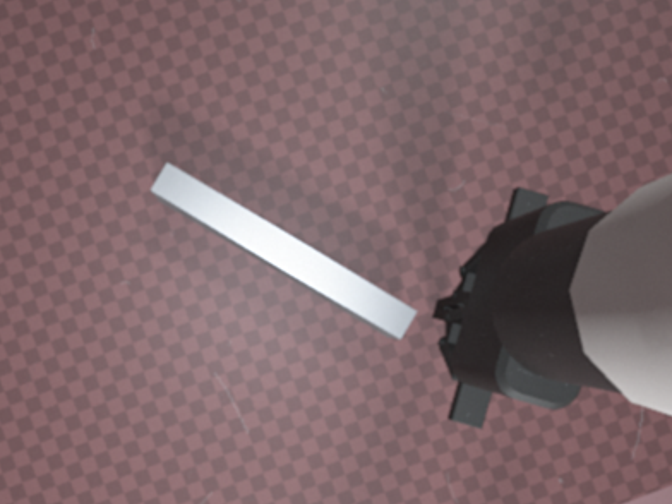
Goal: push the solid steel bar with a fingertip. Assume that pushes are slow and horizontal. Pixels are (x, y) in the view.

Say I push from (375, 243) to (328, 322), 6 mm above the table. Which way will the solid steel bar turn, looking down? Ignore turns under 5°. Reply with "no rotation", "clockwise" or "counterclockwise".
clockwise
